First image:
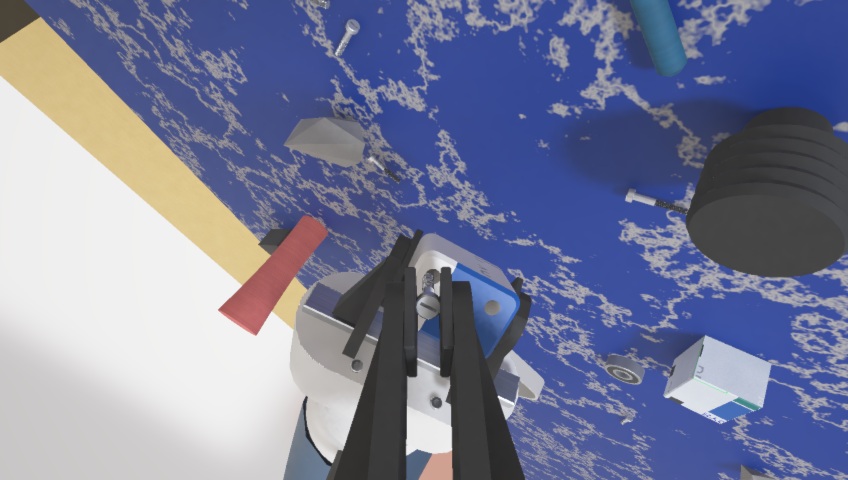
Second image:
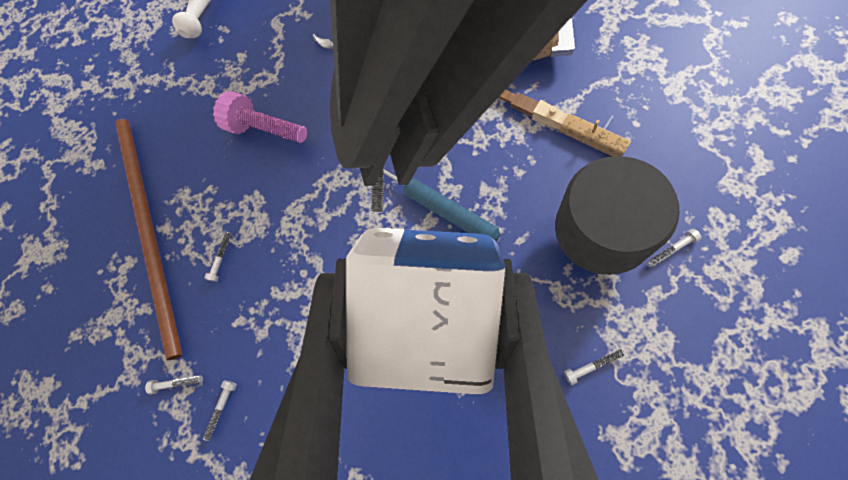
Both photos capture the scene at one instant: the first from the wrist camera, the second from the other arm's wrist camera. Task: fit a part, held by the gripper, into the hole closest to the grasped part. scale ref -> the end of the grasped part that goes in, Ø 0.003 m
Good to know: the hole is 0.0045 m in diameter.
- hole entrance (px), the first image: x=433, y=276
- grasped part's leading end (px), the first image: x=428, y=278
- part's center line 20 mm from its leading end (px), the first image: x=428, y=302
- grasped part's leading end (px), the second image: x=376, y=211
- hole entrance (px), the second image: x=383, y=234
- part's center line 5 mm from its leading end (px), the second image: x=377, y=189
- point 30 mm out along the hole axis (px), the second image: x=386, y=97
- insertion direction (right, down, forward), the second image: [-0.05, 0.96, 0.28]
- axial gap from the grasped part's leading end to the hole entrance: 5.3 mm
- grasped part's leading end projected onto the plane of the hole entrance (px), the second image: x=376, y=233
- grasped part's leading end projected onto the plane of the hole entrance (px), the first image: x=428, y=272
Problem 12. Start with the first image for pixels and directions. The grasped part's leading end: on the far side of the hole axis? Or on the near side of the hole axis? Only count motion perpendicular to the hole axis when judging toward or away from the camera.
near side
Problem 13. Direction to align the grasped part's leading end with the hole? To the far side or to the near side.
far side
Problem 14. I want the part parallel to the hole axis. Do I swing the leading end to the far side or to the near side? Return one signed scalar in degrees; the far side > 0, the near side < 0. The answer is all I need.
0
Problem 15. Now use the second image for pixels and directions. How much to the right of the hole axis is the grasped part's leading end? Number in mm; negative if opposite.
-1.6
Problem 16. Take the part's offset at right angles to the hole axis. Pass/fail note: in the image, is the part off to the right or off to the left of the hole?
Off to the left
